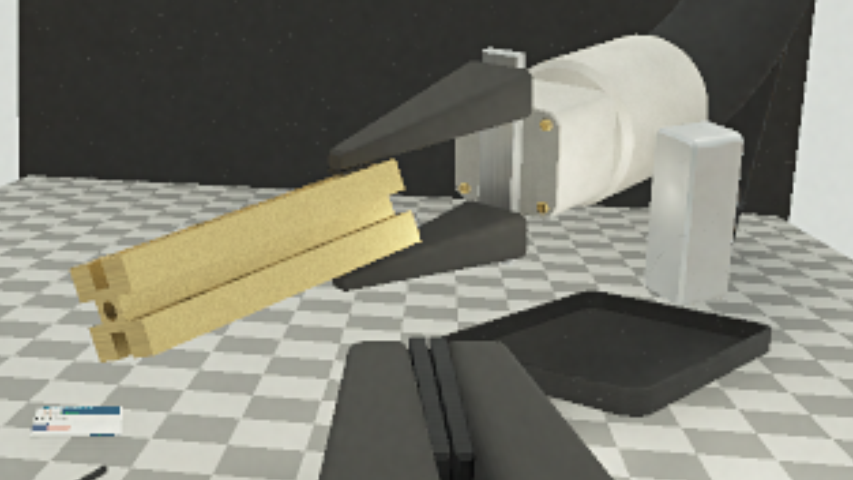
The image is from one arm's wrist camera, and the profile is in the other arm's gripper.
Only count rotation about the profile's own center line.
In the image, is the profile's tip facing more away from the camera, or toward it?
Toward
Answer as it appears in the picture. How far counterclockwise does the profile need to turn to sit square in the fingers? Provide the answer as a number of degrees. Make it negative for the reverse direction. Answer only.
-23
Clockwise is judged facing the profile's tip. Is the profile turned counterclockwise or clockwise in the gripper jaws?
Counterclockwise
